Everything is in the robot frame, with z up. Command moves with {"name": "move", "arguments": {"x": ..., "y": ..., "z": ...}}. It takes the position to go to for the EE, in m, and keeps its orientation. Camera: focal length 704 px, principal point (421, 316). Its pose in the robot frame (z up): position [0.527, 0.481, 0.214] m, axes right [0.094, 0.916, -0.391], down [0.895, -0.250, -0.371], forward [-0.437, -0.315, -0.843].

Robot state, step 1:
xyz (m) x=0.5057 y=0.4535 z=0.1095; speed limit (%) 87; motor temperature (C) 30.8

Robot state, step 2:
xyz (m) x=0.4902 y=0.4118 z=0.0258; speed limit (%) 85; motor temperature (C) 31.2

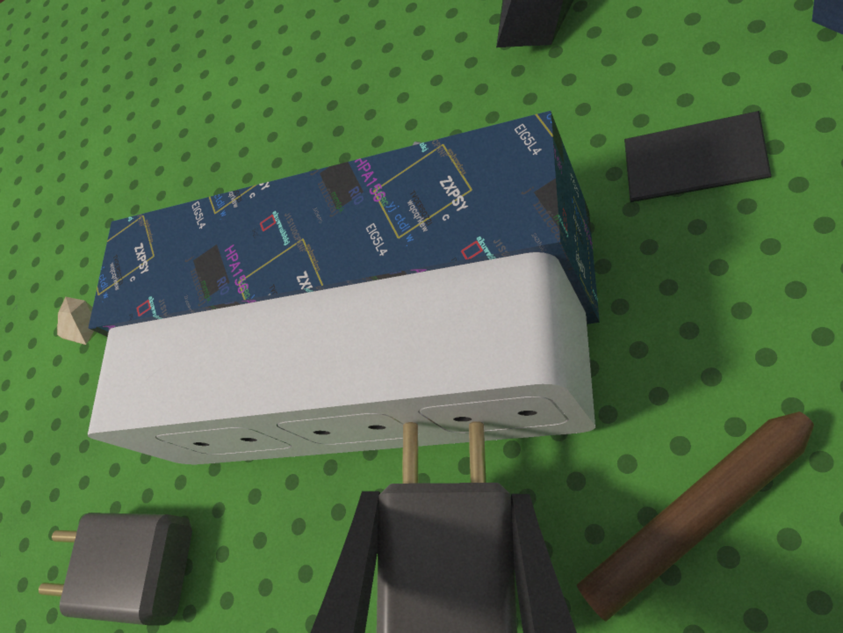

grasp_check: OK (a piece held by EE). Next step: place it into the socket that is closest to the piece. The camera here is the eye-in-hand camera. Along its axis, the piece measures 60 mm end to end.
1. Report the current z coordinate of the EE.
0.0258

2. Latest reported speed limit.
85%
